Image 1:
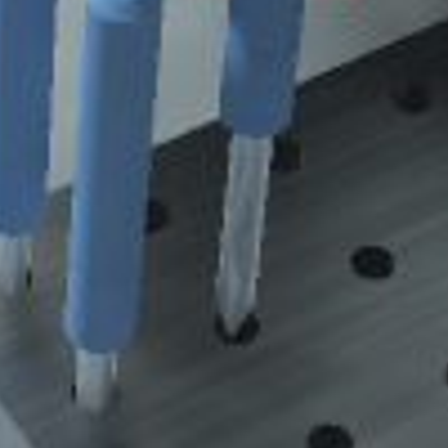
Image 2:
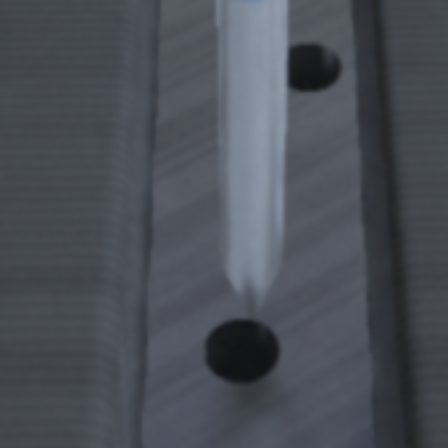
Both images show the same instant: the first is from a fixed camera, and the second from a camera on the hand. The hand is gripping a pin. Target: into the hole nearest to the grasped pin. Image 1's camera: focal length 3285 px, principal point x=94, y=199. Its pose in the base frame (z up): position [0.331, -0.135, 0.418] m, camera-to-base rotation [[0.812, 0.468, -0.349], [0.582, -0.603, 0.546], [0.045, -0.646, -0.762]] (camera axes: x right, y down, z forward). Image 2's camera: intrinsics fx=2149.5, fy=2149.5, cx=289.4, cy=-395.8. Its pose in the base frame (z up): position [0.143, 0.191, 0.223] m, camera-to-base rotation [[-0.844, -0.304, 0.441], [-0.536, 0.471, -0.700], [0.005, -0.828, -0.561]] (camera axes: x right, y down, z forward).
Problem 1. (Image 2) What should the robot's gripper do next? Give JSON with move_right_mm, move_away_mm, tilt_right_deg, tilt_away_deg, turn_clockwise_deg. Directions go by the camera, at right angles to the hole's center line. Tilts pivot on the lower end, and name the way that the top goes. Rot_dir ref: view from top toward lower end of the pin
{"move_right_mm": -0.8, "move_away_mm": -2.5, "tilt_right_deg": 0, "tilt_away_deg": 3, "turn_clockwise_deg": 0}
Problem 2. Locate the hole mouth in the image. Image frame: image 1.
x=236, y=326
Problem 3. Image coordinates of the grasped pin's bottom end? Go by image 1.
x=231, y=334
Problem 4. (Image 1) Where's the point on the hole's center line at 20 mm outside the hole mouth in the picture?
x=248, y=229
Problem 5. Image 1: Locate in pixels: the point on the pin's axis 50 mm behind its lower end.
x=260, y=60
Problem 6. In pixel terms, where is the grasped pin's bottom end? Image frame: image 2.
x=251, y=312
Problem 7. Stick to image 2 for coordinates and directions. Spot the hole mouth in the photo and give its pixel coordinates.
x=241, y=350
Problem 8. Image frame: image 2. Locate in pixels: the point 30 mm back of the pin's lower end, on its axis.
x=252, y=62
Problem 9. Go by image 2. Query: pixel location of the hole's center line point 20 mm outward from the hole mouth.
x=239, y=179
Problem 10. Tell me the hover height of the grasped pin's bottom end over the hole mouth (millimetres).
1.4 mm
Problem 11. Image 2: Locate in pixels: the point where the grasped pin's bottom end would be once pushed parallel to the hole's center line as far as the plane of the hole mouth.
x=251, y=323
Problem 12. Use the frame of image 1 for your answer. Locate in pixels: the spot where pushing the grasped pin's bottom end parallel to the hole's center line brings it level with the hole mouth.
x=230, y=341
